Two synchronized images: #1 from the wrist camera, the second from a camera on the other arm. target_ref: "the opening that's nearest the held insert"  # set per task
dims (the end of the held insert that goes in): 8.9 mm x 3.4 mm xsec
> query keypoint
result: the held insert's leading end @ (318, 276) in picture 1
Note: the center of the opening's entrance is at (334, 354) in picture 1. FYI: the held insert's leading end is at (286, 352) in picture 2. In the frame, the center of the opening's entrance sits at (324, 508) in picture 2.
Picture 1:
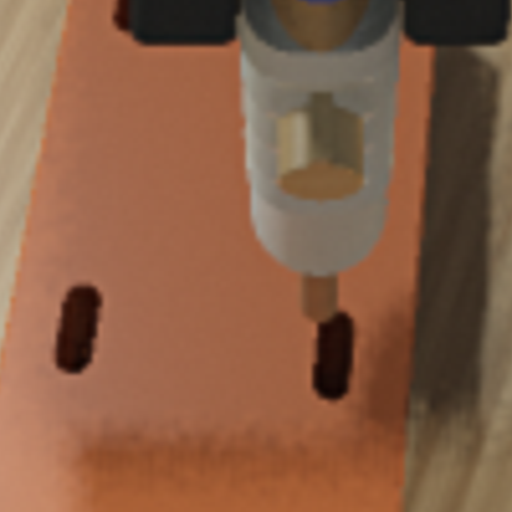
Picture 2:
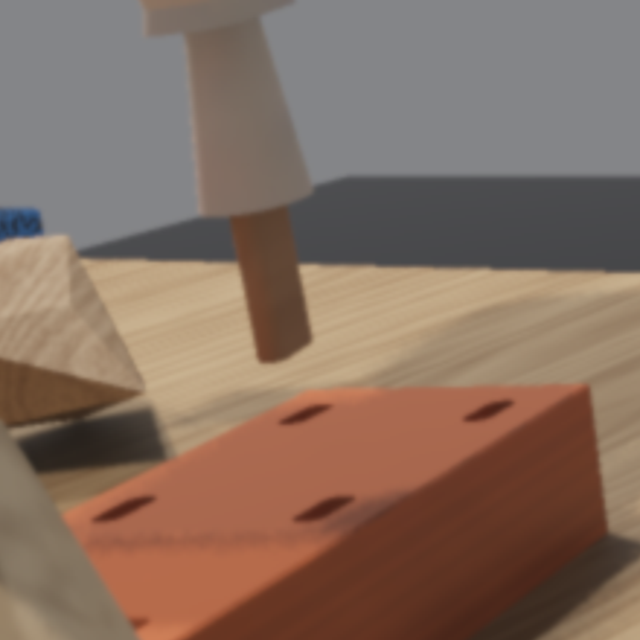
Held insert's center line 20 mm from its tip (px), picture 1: (319, 181)
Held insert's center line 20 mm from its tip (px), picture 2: (249, 163)
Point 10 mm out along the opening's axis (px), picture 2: (310, 415)
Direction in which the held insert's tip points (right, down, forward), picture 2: [0.15, 0.97, 0.20]
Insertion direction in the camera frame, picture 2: [0.11, 0.98, 0.17]
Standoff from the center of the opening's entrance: 0.0167 m
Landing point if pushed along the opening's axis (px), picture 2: (309, 507)
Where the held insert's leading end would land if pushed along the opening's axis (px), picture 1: (313, 349)
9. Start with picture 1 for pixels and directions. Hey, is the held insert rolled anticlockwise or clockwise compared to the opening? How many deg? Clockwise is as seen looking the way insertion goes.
6° anticlockwise
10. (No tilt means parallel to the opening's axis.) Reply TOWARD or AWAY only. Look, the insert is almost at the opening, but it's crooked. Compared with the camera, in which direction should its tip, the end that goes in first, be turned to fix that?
TOWARD
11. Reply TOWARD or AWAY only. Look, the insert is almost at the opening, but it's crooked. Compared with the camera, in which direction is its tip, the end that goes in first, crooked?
AWAY
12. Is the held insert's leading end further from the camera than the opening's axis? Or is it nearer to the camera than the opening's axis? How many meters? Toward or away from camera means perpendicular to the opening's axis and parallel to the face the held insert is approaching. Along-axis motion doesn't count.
0.0003 m further
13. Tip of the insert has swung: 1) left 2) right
2
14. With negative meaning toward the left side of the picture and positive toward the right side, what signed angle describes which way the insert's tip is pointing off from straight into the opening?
+2°
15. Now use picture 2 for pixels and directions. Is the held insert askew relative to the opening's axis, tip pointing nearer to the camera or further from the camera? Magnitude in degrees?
1° further
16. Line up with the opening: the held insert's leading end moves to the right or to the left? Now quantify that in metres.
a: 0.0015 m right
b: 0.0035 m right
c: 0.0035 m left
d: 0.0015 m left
a
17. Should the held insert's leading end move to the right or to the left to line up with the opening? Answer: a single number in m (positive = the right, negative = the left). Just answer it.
0.0015
